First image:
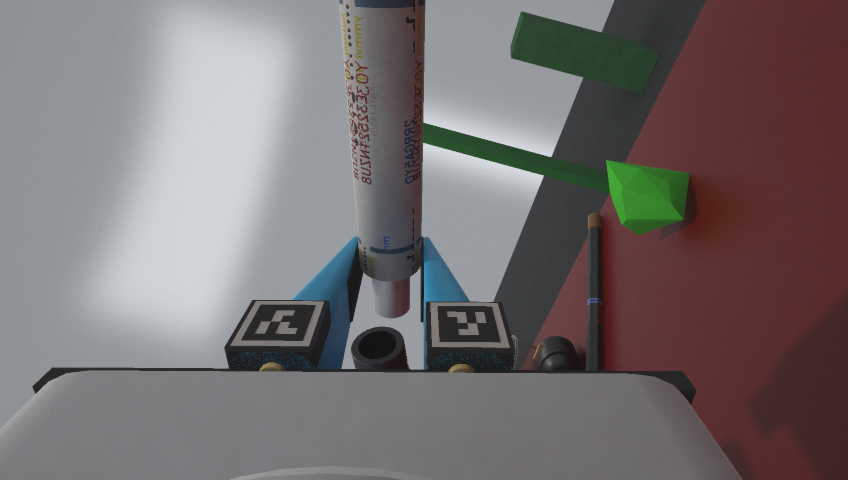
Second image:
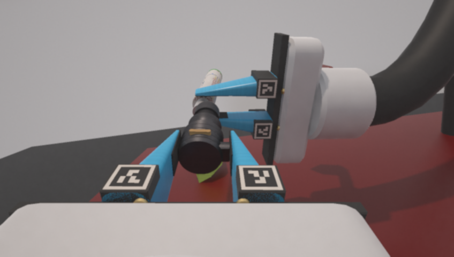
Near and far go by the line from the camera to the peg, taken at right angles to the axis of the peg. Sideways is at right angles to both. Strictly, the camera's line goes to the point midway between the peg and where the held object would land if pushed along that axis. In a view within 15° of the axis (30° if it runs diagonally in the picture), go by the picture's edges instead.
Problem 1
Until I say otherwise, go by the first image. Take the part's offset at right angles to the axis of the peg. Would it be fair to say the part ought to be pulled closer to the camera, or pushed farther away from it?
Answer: pushed
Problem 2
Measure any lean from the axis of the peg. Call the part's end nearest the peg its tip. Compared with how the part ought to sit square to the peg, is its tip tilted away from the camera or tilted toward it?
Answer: Away from the camera
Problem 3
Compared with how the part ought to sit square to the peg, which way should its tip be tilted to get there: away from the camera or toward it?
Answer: Toward it
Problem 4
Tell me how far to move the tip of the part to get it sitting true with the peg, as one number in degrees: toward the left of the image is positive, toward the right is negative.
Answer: -6.5°
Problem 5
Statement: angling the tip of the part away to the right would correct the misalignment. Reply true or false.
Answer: true
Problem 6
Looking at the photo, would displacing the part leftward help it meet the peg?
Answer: No
